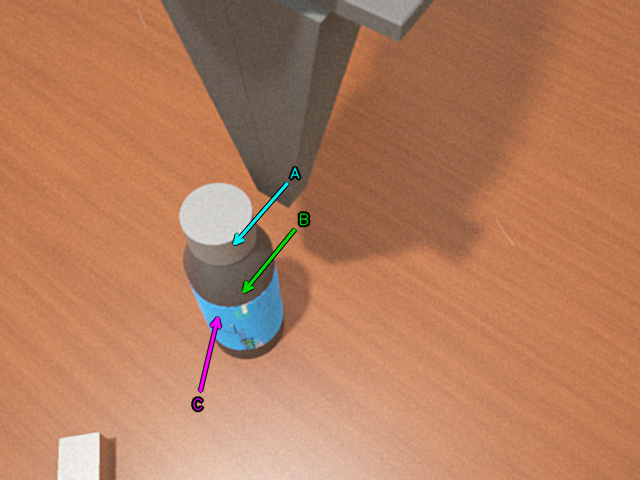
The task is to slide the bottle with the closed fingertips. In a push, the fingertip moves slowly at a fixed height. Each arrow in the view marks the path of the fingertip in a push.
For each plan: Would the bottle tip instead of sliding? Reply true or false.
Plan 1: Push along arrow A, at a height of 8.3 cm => true
